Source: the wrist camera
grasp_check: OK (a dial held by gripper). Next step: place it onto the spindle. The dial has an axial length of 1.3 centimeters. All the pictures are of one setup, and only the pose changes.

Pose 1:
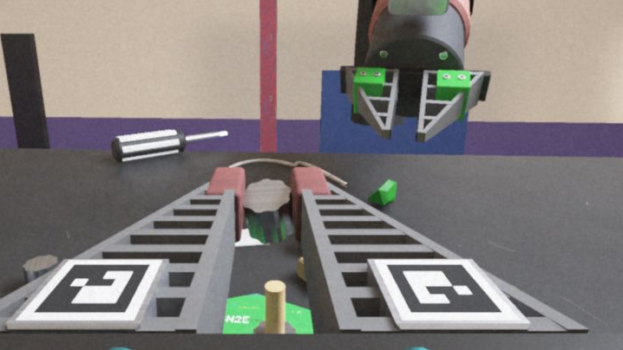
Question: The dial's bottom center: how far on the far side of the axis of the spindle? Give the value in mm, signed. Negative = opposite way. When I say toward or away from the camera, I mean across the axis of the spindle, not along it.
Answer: -3.3

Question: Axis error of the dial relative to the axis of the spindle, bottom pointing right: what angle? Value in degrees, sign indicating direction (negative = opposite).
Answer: 7

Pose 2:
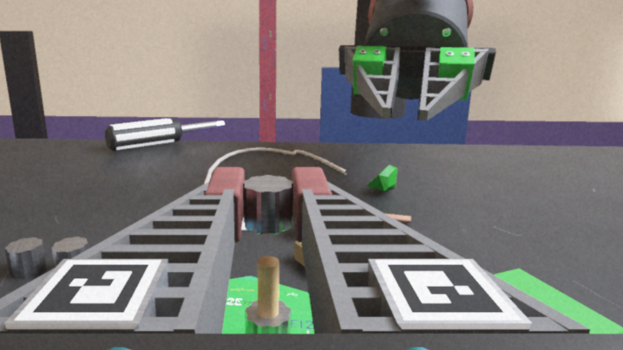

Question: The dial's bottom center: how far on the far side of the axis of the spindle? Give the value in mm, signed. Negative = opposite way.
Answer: 0.0

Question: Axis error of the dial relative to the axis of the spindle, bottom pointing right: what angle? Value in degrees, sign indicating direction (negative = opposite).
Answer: 0

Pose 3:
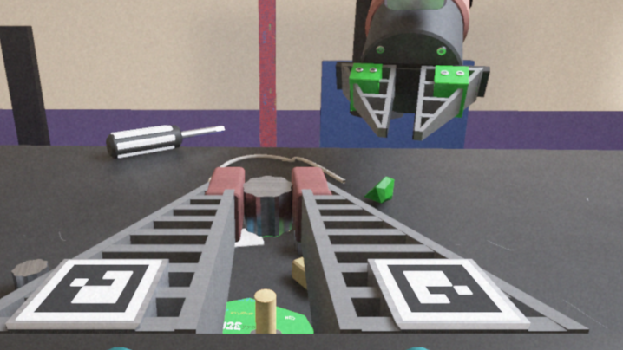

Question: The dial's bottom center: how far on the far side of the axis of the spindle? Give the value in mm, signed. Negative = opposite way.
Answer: -1.0

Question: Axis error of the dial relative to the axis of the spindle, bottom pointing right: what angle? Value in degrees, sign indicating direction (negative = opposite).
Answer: 1

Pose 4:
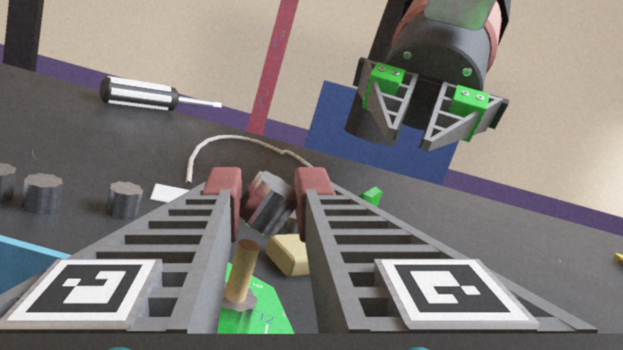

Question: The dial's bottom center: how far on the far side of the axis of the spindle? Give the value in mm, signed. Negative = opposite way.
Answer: 2.4

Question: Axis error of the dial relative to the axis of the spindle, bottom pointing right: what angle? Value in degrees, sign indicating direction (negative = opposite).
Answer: -18

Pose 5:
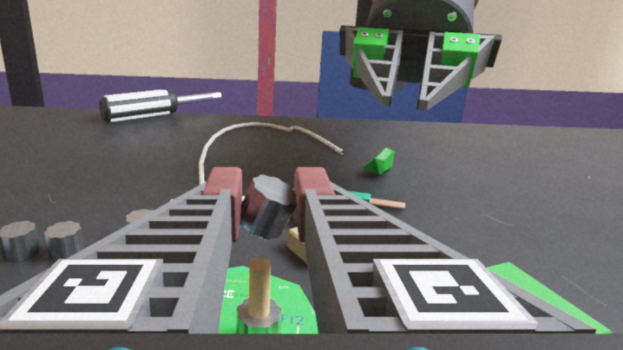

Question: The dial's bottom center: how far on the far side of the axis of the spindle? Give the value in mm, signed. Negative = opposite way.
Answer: 2.9

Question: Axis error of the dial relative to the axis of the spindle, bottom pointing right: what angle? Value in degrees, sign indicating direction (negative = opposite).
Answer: -22
